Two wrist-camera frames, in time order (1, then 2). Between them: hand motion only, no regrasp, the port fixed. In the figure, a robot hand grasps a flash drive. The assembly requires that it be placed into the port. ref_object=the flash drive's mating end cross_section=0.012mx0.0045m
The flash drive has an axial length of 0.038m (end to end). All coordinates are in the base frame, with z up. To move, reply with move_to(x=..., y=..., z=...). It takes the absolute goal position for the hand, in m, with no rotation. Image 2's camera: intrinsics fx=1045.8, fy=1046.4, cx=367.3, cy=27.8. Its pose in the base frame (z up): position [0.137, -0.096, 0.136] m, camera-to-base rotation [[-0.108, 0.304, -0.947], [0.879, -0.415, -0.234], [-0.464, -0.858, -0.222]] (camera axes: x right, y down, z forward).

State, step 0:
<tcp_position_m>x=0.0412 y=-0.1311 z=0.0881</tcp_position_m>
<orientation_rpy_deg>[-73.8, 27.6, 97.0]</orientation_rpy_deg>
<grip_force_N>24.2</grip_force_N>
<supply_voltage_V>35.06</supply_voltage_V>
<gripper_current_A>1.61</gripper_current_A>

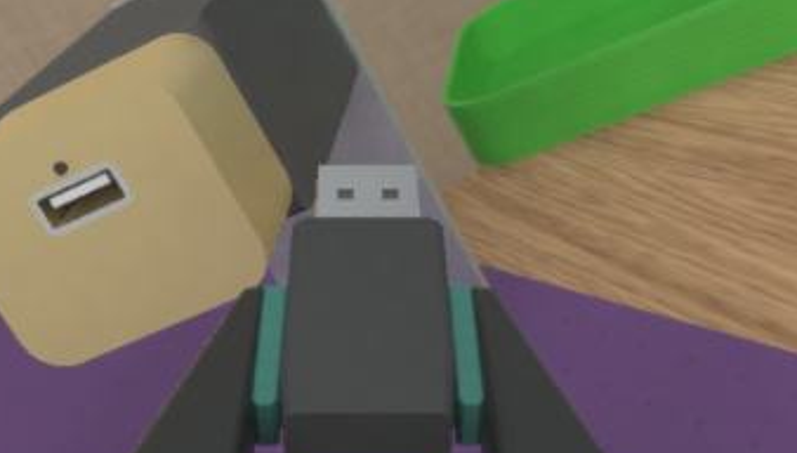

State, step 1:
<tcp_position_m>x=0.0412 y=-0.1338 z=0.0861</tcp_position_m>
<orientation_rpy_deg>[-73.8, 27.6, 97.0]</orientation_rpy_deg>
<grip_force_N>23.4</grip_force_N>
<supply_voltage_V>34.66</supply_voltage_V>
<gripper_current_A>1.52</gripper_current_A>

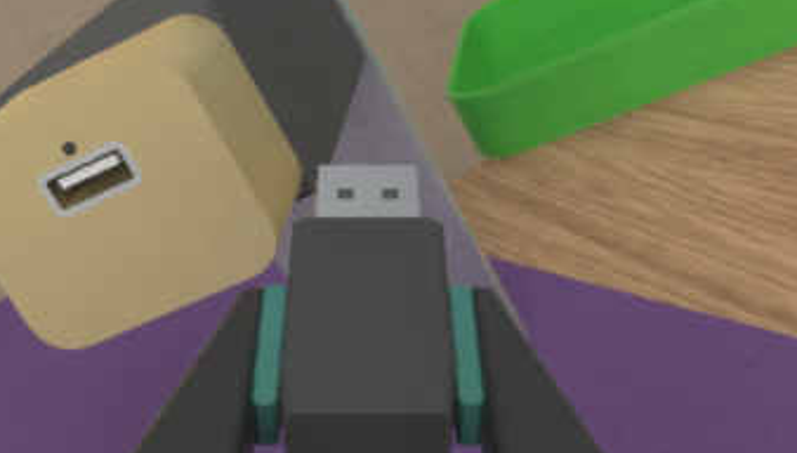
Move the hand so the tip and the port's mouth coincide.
move_to(x=0.0309, y=-0.1723, z=0.0982)

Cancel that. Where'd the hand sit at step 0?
x=0.0412 y=-0.1311 z=0.0881

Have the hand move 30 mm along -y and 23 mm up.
move_to(x=0.0412, y=-0.1638, z=0.1091)
